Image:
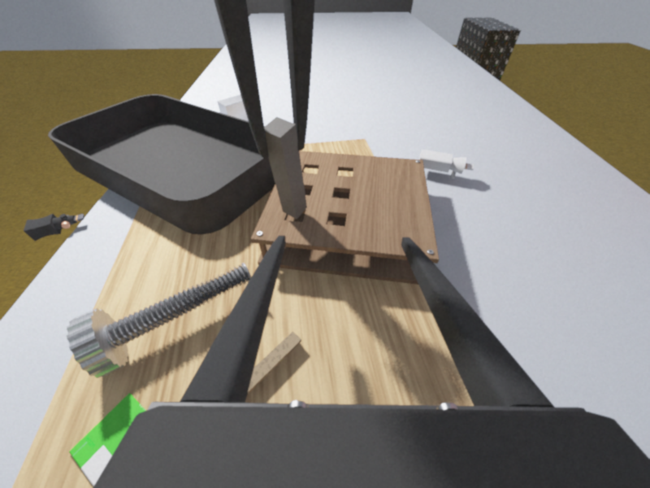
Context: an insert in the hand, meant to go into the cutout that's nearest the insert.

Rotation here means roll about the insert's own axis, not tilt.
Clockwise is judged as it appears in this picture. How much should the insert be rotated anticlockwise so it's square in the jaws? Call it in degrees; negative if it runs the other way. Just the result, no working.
-31.2

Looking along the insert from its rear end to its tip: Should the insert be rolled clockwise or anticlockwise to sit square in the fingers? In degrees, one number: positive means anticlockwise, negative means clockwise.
-31.2

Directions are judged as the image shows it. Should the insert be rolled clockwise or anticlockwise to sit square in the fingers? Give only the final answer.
clockwise
